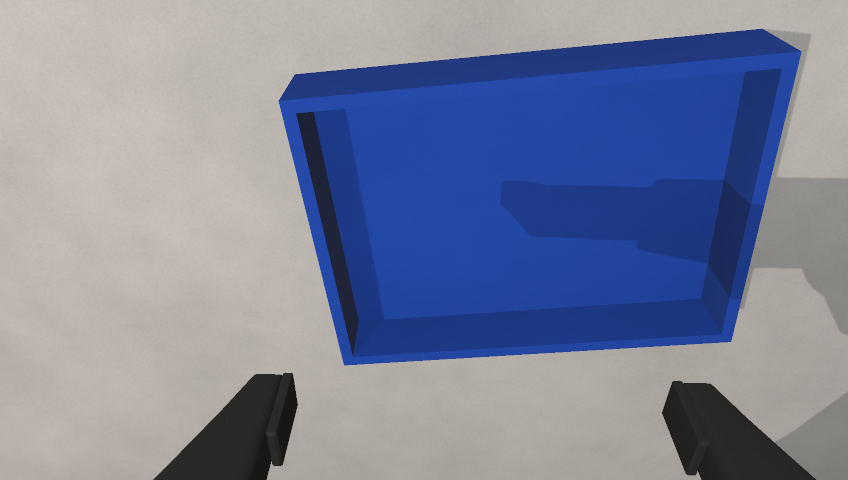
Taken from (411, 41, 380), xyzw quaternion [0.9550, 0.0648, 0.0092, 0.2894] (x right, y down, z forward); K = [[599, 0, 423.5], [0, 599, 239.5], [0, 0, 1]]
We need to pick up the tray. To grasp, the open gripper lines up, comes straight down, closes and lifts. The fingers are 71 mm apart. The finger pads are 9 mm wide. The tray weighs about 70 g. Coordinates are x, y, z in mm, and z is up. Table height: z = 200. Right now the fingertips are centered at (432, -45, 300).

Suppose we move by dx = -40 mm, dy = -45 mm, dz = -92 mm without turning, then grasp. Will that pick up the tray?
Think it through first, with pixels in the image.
Open fingertips: (233, 268) and (431, 271)
Their height above the table: 8 mm
Way in: clear.
The fingers overlap it by 15 mm from their tips.
Width at the pads: 4 mm
Once gripped, the pads press on it head-on.
Weight: about 70 g
Center of mass: (526, 210), 69 mm horizontally from the middle of where it's gripped
The pads can hold that.
Answer: Yes.

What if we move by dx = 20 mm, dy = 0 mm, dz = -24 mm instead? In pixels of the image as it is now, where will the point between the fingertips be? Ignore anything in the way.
(560, 319)

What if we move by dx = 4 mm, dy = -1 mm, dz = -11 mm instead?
(494, 357)
